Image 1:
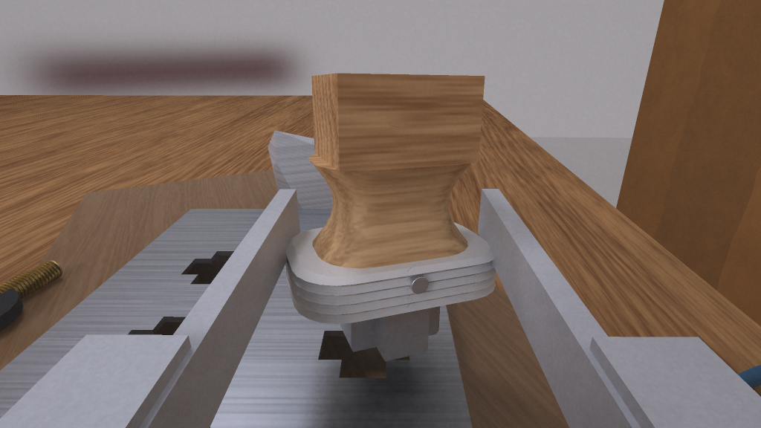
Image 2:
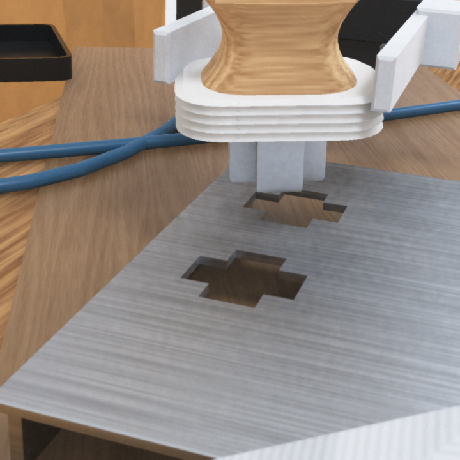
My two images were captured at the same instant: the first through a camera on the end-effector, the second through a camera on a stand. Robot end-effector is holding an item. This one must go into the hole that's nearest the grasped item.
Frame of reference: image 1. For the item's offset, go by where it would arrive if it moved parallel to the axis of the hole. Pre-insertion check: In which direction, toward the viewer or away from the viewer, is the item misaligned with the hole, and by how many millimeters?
Toward the viewer, 4 mm
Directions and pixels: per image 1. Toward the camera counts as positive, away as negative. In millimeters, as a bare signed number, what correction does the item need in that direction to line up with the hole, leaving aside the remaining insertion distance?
-4
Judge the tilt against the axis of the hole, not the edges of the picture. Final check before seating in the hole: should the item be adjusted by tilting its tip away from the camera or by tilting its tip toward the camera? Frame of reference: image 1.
It should be adjusted by tilting its tip 6° away from the camera.
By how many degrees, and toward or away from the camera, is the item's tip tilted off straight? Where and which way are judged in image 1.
6 degrees, toward the camera.
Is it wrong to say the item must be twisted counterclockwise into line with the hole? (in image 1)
Yes
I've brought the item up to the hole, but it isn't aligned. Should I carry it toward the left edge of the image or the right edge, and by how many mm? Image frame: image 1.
The left edge, 8 mm
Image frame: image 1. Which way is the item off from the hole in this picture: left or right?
right
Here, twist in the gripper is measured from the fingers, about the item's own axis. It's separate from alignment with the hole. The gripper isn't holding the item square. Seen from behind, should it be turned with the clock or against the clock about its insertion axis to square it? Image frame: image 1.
It should be turned with the clock.
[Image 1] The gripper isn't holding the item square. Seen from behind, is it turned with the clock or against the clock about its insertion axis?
It's turned against the clock.
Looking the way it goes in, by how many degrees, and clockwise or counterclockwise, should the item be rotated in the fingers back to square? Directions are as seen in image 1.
It should be rotated 21° clockwise back to square.
